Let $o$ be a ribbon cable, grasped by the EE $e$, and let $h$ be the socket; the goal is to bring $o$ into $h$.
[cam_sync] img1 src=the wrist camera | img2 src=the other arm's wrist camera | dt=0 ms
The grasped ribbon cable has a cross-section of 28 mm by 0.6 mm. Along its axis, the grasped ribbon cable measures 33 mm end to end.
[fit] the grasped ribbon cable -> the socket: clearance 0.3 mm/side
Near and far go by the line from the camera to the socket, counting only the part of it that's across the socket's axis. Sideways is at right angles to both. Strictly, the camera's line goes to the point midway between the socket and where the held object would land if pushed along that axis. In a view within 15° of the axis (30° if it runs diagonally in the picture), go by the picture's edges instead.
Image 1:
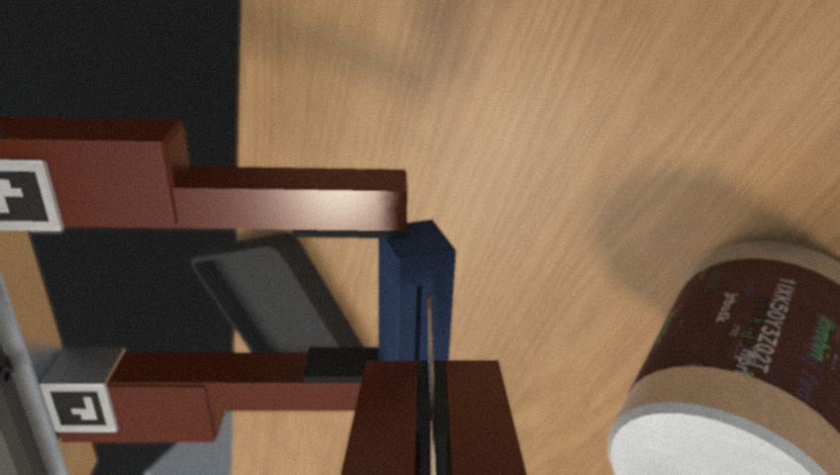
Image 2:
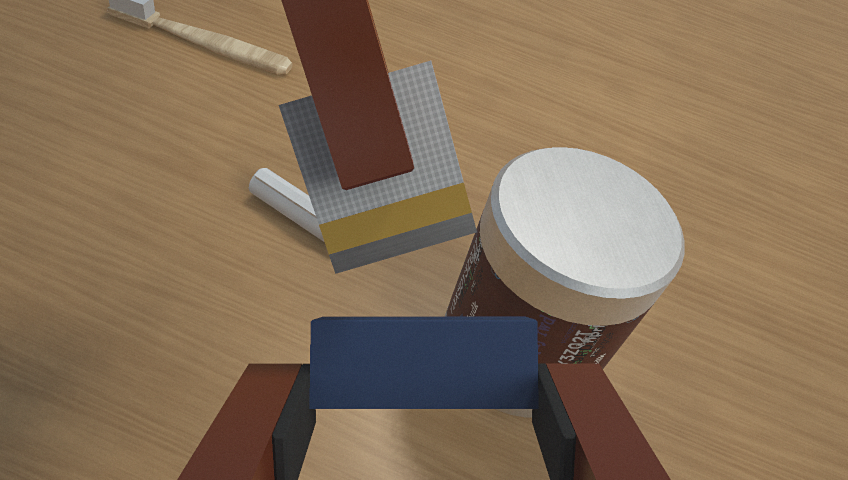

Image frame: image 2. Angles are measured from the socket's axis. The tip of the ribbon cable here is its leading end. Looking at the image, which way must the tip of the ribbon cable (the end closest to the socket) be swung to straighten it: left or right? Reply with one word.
left
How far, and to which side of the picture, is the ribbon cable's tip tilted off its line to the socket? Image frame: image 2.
15.8° to the right
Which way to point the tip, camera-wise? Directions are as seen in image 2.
Toward the camera.
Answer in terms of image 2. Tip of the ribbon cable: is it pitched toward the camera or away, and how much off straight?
Away, 20.4°
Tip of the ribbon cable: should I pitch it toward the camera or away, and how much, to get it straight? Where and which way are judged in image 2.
Toward, 20.4°
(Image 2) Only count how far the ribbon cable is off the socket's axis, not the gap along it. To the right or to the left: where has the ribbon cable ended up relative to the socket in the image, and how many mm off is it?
To the left, 4.7 mm
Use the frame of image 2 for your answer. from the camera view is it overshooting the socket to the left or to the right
to the left
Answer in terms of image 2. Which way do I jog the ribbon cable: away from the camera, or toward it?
away
